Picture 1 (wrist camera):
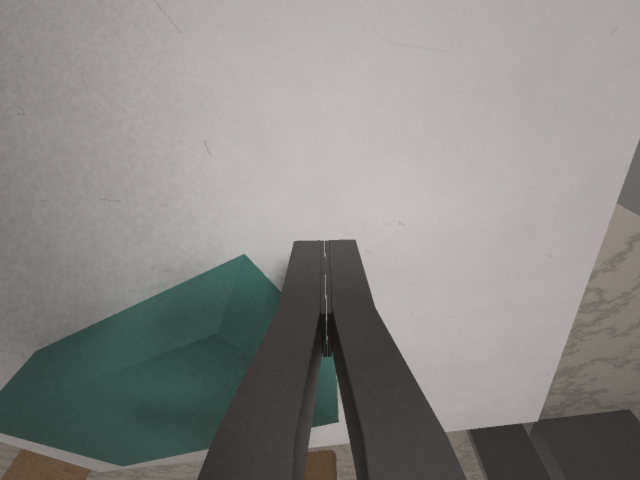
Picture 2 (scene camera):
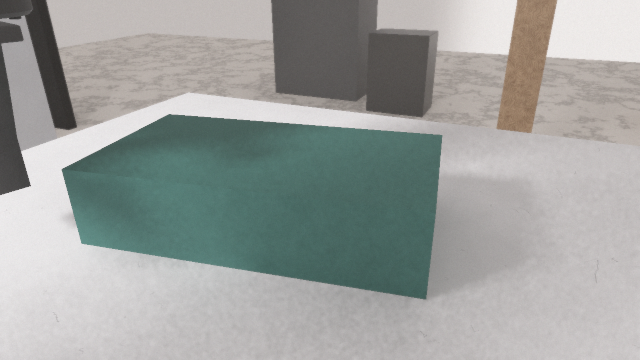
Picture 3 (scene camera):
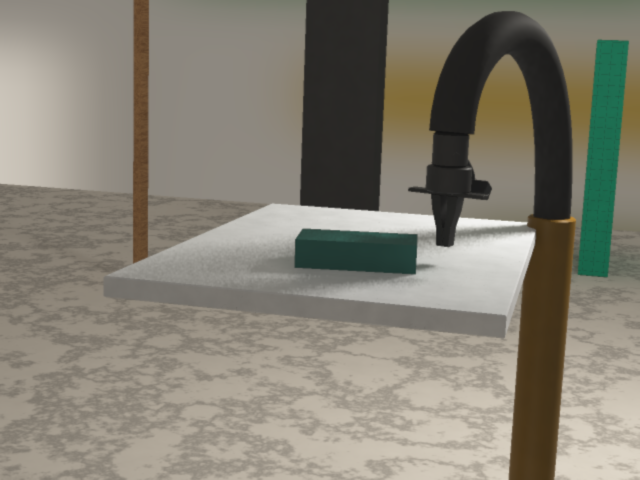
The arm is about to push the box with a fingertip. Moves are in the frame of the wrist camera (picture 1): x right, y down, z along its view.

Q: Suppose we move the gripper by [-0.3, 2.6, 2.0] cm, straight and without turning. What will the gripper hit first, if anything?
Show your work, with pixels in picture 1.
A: Path of the gripper's tip: [325, 262] to [317, 319]
Height above the table: 2.8 cm to 2.8 cm
Nothing is in the way.
Answer: Nothing
